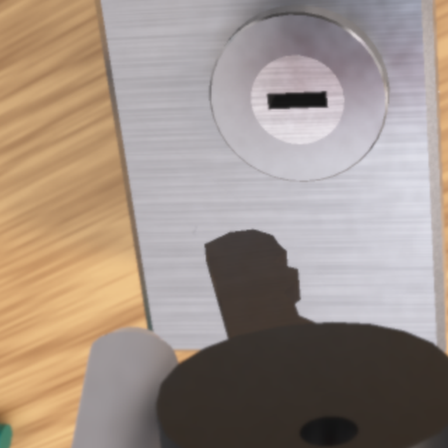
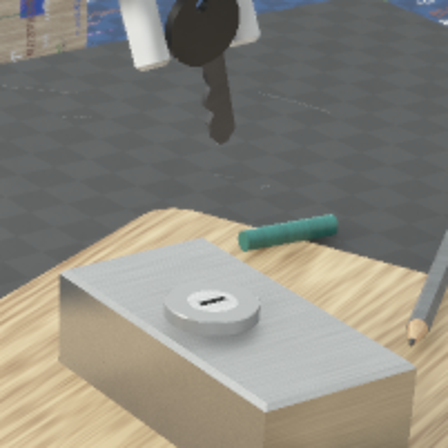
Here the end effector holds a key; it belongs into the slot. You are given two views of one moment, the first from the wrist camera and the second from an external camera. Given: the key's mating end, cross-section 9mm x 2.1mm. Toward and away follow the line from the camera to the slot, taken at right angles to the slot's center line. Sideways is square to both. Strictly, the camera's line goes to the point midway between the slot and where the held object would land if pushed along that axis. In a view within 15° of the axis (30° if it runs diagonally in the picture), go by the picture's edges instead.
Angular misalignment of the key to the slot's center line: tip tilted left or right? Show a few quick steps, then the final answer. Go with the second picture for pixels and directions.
Tip at (222, 141)
30 mm back along its center line: (207, 54)
If it were straight, that would be at (227, 38)
The difference has a component of 19.1 px left
At about 3.61 px/mm, that's 19.1 / 3.61 = 5.3 mm
Its back end leans asin(5.3 / 30) = 10° that way, so its tip points right
=> right
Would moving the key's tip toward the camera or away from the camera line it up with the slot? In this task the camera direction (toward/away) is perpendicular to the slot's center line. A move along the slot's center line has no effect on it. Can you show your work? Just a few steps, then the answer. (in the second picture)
The second picture: tip at (222, 141), slot at (212, 301)
The first picture: tip at (242, 239), slot at (297, 100)
Let g be the gap along the axis, d the offset away from the second picture's camera, and s the offset to the right in the second picture
s ≈ 0.3 mm
In the second picture it looks 45.3 mm out along the axis: 0.91 g + 0.42 d = 45.3
In the first picture it looks 16.8 mm out along the axis: 0.36 g + 0.91 d - 0.19 s = 16.8
Solving: g = 50.4 mm, d = -1.4 mm
=> away
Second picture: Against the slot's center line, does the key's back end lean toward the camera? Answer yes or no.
yes
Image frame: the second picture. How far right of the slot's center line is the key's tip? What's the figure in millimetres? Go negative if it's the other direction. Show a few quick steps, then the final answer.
Tip at (222, 141), slot at (212, 301)
Gap along the axis ≈ 50.6 mm
Pushed straight in, it lands at (213, 303)
Its miss has a component of 1.0 px right
Scale that way ≈ 3.35 px/mm
Offset = 1.0 / 3.35 = 0.3 mm
=> +0.3
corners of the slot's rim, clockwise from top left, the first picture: (266, 93), (326, 91), (328, 107), (268, 109)
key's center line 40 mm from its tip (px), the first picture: (311, 405)
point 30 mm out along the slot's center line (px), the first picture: (267, 176)
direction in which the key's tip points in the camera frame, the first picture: [-0.18, -0.20, 0.96]
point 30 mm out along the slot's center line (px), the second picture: (217, 206)
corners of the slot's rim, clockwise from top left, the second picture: (196, 302), (223, 296), (228, 299), (202, 306)
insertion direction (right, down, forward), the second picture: [-0.04, 0.85, 0.53]
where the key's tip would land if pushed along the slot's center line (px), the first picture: (300, 91)
